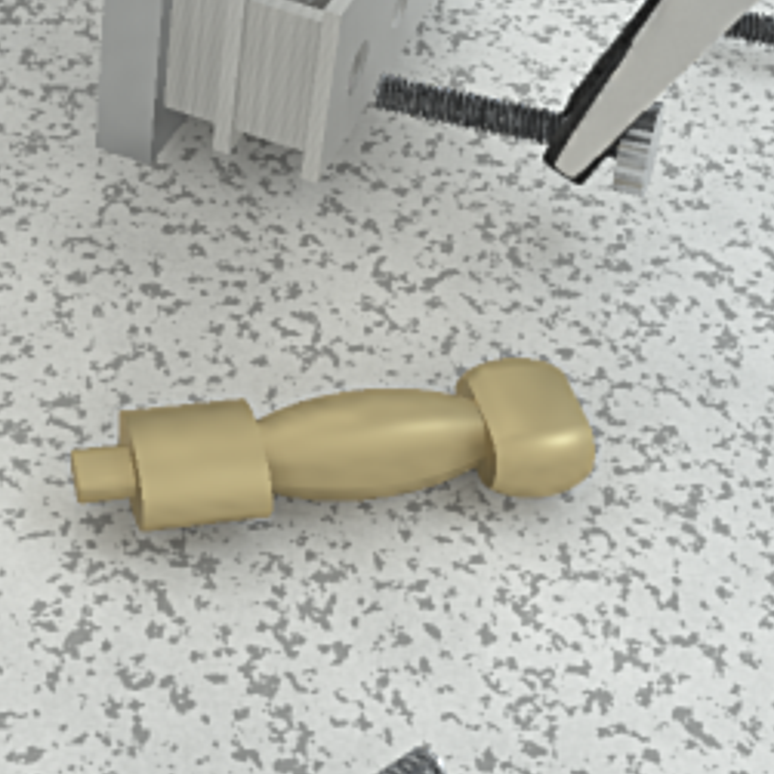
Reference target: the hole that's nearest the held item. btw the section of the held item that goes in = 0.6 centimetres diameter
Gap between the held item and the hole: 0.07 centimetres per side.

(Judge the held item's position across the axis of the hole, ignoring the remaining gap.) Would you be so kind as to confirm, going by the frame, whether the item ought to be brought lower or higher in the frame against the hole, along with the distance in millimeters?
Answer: Higher, 2 mm
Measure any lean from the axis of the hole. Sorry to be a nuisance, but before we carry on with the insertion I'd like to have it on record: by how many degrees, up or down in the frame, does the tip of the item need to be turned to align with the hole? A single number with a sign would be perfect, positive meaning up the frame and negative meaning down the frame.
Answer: +5°
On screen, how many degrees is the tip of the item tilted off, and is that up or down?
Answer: 5°, down
